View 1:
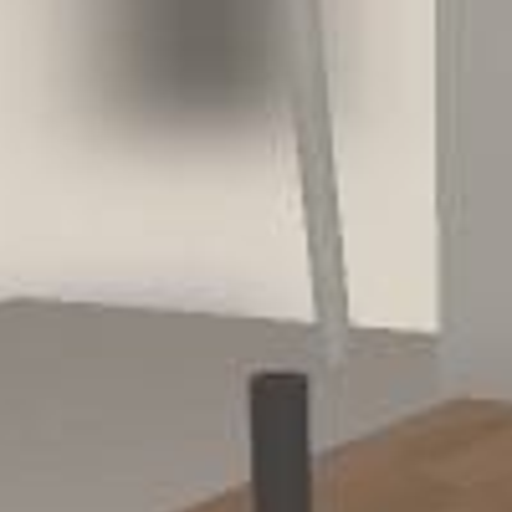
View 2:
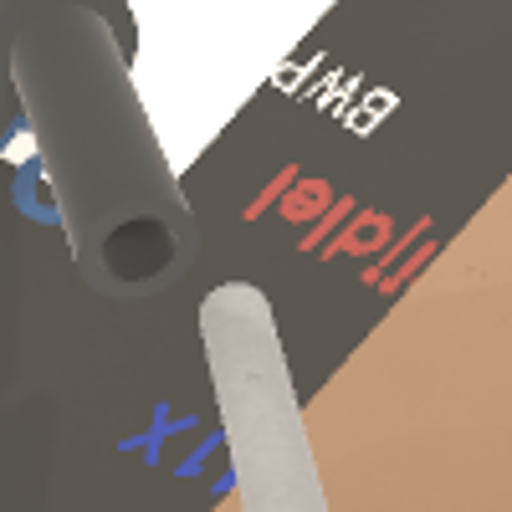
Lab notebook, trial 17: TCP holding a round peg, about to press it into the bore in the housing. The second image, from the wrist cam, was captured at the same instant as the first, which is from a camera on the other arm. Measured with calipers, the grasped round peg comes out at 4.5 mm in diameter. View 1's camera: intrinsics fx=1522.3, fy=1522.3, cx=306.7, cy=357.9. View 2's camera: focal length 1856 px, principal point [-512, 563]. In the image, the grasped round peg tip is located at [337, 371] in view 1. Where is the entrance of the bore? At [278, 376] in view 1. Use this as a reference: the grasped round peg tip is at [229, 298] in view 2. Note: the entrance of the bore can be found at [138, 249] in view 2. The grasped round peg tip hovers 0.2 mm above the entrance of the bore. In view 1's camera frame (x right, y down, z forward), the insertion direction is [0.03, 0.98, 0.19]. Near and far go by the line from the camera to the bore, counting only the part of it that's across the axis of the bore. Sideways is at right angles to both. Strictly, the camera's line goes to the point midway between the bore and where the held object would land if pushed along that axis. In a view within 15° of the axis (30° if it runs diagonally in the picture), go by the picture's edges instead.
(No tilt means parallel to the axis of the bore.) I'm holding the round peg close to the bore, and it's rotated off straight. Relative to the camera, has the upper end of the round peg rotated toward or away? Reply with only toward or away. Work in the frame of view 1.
toward
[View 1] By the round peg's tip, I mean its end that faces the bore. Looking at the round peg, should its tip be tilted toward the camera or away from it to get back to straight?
toward
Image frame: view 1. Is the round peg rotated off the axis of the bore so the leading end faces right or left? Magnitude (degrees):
5 deg right
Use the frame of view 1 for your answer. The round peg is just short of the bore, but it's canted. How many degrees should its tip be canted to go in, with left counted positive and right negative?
+5°
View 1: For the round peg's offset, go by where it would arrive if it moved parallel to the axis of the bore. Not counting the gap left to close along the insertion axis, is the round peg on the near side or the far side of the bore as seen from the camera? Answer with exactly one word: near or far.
far
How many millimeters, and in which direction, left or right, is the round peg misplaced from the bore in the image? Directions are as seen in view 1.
7.8 mm, right
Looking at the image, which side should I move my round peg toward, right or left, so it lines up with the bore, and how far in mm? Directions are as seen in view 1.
Left, 7.8 mm
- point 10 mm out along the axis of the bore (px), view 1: [276, 300]
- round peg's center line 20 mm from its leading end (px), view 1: [322, 220]
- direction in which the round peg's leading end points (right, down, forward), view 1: [0.10, 0.96, 0.25]
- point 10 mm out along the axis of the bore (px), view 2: [171, 334]
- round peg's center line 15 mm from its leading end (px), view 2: [264, 430]
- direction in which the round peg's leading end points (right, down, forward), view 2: [0.15, -0.66, 0.74]
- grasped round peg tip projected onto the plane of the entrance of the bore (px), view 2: [229, 297]
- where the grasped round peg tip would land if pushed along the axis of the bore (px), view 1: [338, 372]
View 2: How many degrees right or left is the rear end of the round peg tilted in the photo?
5° left.
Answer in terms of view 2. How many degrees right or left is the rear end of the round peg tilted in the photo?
5° left.
